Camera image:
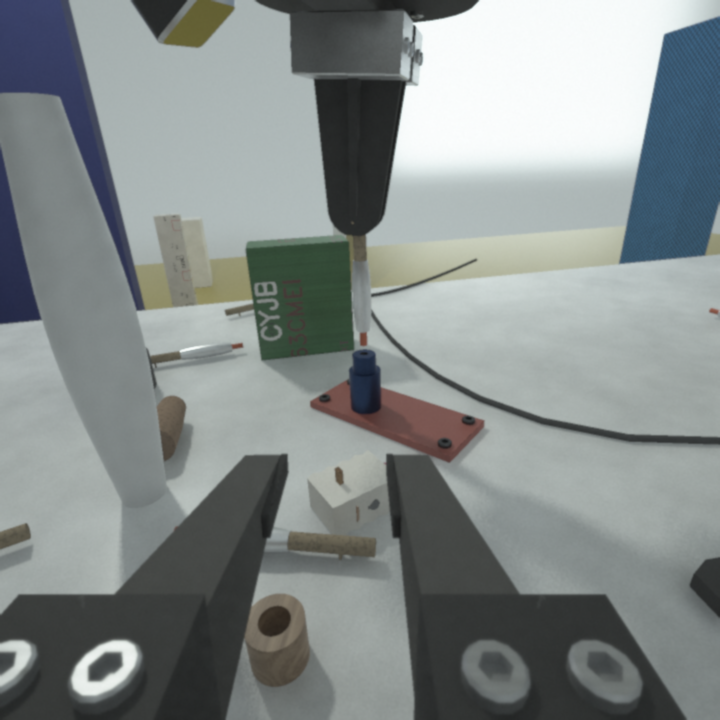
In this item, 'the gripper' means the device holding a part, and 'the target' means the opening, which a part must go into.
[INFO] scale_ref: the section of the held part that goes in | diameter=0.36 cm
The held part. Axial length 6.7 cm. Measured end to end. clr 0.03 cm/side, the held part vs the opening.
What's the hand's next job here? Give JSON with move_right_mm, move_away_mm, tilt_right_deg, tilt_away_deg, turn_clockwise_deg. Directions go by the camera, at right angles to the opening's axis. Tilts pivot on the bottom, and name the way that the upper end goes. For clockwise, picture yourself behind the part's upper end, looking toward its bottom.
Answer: {"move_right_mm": 0.0, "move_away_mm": -0.1, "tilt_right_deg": 0, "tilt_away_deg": 0, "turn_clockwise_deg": 0}
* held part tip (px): (363, 344)
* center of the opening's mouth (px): (364, 353)
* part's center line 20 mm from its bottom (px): (362, 303)
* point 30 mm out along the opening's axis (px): (361, 291)
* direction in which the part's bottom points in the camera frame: [0.04, 0.91, 0.41]
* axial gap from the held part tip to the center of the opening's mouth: 4 mm
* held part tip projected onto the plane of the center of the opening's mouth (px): (364, 353)
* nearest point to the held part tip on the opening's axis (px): (363, 344)
